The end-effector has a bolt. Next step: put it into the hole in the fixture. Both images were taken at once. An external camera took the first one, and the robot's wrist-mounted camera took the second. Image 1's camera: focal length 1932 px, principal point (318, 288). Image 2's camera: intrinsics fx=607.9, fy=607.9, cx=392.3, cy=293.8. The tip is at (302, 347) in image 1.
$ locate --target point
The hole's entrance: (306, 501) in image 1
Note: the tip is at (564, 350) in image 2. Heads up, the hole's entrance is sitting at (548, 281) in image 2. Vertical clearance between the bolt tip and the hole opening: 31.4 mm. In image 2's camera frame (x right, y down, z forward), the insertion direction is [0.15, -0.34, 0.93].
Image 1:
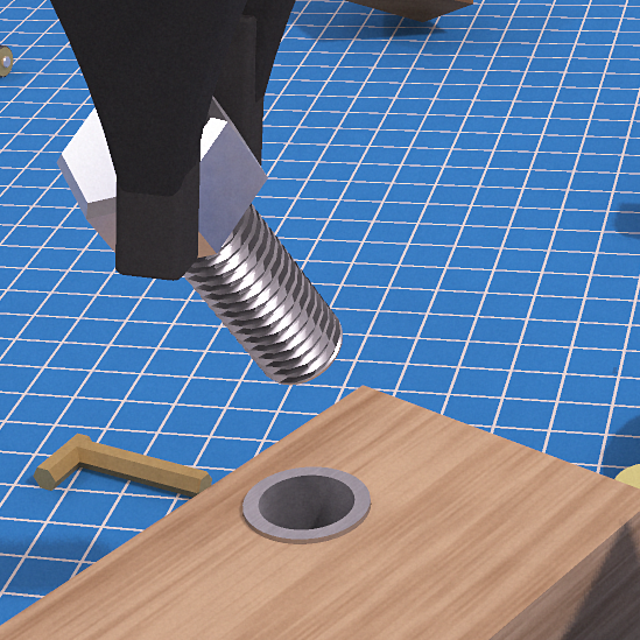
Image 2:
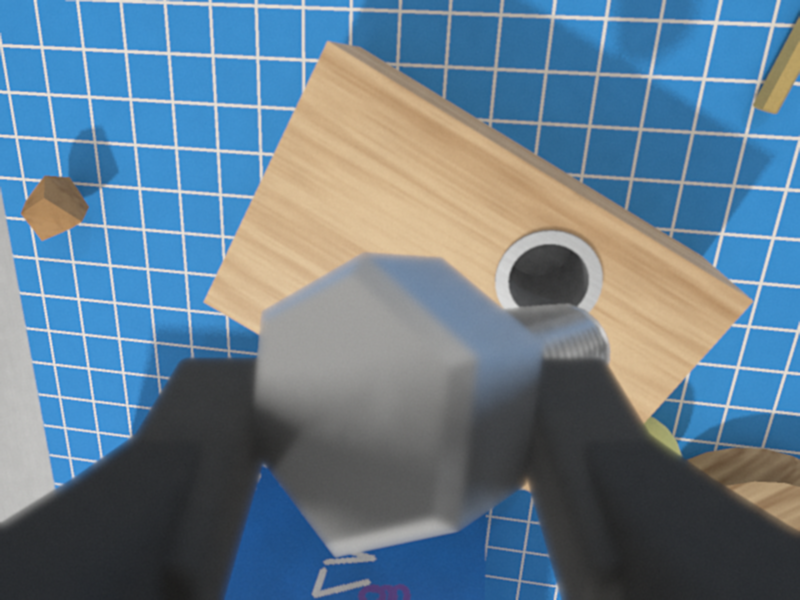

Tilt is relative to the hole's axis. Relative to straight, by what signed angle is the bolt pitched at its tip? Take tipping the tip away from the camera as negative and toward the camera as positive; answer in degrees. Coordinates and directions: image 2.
-25°

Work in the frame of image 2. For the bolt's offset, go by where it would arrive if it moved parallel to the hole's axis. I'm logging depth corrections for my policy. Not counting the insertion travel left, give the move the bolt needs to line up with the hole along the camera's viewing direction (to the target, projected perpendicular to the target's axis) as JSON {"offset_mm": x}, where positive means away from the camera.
{"offset_mm": -1.6}
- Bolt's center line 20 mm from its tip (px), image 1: (251, 282)
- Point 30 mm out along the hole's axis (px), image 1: (293, 354)
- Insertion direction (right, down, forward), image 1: [0.07, 0.88, 0.46]
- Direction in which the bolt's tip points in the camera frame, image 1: [0.41, 0.55, 0.73]
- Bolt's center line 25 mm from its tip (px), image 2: (501, 367)
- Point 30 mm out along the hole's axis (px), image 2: (563, 338)
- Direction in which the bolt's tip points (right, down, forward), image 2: [0.58, -0.02, 0.82]
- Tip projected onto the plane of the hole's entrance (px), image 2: (548, 289)
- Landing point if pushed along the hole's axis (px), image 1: (315, 501)

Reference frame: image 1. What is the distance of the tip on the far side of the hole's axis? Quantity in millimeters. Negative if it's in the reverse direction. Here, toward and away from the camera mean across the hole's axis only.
-0.2

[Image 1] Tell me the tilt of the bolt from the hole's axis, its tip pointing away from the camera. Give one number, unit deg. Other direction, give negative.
+24

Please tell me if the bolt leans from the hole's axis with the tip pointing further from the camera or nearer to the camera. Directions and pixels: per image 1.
Further
